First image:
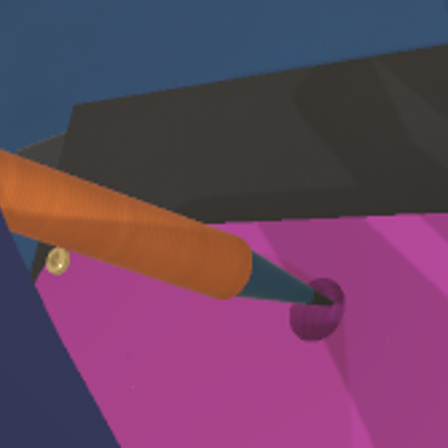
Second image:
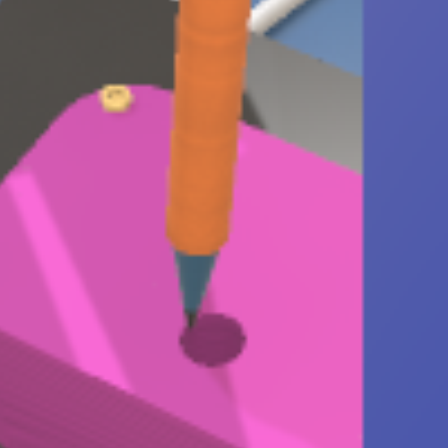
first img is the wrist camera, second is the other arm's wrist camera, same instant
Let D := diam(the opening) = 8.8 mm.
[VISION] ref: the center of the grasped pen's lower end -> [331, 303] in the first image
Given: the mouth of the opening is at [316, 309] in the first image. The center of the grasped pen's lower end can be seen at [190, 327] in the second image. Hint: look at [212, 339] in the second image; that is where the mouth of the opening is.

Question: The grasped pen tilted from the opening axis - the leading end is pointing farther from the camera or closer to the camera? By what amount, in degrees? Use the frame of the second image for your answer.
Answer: 2.6° closer

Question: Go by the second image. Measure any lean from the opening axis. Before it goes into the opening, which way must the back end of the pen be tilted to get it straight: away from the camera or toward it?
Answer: The back end must be tilted 2.6° toward the camera.

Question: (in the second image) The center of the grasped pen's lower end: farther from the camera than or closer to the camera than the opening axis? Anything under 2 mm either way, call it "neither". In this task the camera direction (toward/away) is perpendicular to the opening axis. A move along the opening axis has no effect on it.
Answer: neither

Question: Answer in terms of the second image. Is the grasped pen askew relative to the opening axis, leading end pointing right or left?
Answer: left

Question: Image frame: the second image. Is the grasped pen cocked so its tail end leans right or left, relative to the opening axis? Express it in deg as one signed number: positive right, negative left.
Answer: 5.5

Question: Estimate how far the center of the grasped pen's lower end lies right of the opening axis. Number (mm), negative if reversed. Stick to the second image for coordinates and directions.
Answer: -2.9

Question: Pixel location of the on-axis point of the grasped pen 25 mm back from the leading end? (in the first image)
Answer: [191, 255]

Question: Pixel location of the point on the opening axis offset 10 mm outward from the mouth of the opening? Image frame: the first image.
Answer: [268, 284]

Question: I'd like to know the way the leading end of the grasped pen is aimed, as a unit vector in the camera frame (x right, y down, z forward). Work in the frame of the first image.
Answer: [0.82, 0.27, 0.50]

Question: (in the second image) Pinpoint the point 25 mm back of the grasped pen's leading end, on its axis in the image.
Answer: [200, 199]

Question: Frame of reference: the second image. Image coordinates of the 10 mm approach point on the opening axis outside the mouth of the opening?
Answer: [209, 293]

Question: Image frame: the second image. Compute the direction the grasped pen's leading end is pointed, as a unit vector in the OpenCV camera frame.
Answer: [-0.07, 0.62, 0.78]

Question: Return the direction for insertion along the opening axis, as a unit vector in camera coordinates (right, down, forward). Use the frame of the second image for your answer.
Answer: [0.03, 0.58, 0.81]

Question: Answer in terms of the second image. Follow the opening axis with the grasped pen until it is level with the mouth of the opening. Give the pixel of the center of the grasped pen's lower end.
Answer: [190, 332]

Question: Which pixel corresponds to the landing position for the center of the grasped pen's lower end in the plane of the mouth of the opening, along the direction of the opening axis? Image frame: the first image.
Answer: [337, 306]

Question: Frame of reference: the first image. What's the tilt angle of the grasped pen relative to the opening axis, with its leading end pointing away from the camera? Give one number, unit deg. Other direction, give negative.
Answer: -0.9

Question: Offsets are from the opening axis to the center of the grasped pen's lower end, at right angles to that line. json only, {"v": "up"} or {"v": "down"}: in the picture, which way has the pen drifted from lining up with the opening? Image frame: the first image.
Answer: {"v": "up"}

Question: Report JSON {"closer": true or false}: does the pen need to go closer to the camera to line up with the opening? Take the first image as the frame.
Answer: {"closer": false}
